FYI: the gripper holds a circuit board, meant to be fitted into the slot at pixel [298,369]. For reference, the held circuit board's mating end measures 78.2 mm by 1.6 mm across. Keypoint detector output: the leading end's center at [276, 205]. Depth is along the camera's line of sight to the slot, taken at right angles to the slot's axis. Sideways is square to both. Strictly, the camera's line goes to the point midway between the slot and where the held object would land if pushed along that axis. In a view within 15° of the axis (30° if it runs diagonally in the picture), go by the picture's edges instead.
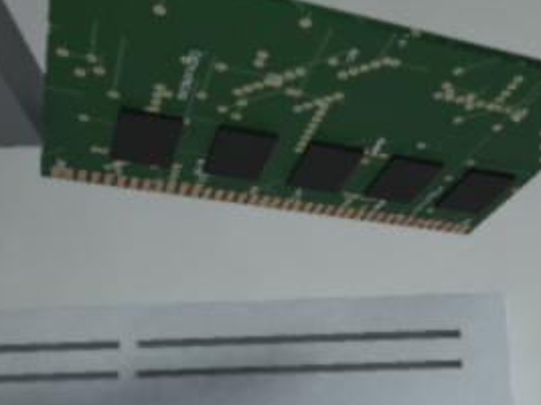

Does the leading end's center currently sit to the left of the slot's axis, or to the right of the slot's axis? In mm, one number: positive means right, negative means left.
7.9
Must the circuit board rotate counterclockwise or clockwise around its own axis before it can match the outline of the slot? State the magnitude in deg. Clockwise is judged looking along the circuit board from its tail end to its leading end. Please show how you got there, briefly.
Across its leading end, its midline runs from [51, 174] to [459, 230]
Matched to the slot, that would run from [52, 167] to [459, 236]
So it's rolled about 2° counterclockwise
Answer: Clockwise, 2 degrees
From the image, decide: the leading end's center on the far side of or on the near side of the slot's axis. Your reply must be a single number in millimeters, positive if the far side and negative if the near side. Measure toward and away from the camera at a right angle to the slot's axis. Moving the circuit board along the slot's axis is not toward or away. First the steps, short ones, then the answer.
Leading end at [276, 205], slot at [298, 369]
Gap along the axis ≈ 53.7 mm
Pushed straight in, it lands at [308, 304]
Its miss has a component of 57.4 px to the far side
Scale that way ≈ 3.95 px/mm
Offset = 57.4 / 3.95 = 14.5 mm
Answer: 14.5
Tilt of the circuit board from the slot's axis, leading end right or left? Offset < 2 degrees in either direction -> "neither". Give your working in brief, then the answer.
Leading end at [276, 205]
30 mm back along its center line: [335, 109]
If it were straight, that would be at [246, 110]
The difference has a component of 84.2 px right
At about 6.91 px/mm, that's 84.2 / 6.91 = 12.2 mm
Its tail end leans asin(12.2 / 30) = 24° that way, so its leading end points left
Answer: Left
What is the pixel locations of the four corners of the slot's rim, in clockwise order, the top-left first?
[140, 370], [456, 359], [457, 368], [139, 378]
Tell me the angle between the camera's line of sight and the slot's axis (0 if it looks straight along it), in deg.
16 degrees
